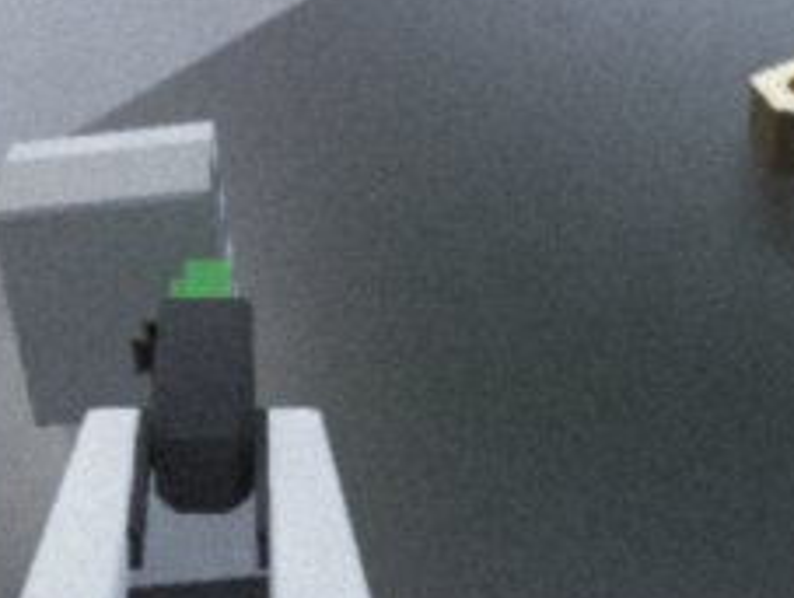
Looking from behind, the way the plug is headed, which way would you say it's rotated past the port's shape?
Clockwise.
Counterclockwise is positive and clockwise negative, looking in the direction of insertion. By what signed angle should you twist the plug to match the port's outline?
+7°
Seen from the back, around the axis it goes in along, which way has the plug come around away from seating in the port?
Clockwise
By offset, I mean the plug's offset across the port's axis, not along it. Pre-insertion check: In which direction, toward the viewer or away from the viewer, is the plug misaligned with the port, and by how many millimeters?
Toward the viewer, 17.9 mm
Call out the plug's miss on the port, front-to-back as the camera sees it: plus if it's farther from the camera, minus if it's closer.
-17.9 mm
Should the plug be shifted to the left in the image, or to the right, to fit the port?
It should be shifted to the left.
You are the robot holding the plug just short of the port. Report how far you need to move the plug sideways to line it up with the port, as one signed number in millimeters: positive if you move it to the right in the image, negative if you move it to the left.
-5.0 mm
